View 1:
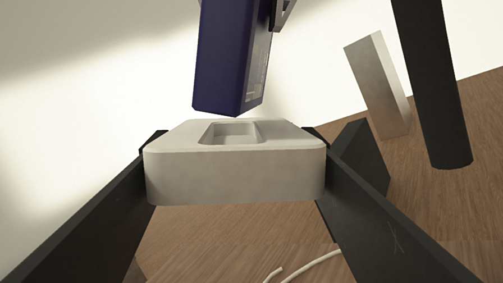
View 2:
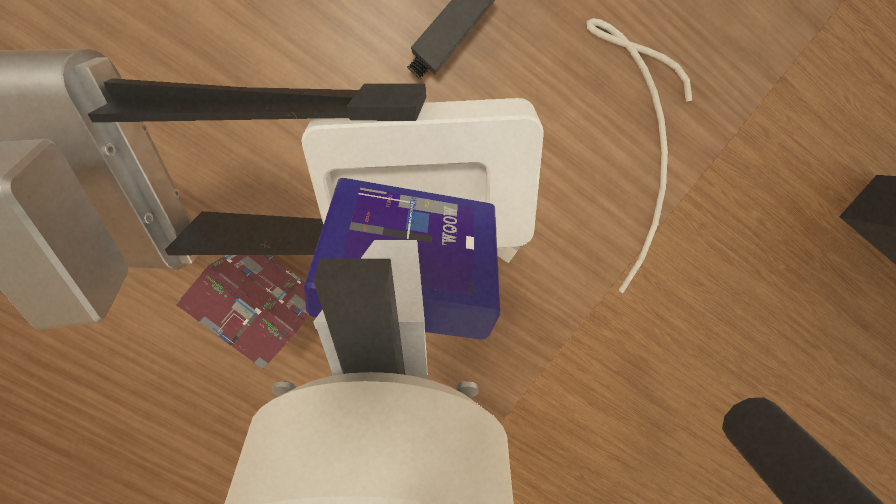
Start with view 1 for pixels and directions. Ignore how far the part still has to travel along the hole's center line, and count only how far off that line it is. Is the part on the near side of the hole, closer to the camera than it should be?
No
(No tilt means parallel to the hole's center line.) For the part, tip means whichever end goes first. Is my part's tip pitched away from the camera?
Yes.
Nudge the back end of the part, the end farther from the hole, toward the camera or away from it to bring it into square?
Away from it
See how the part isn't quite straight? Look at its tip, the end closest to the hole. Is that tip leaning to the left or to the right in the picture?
Left
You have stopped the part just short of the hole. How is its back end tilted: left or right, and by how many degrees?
Right, 9°
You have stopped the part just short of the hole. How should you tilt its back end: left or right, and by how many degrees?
Left, 9°
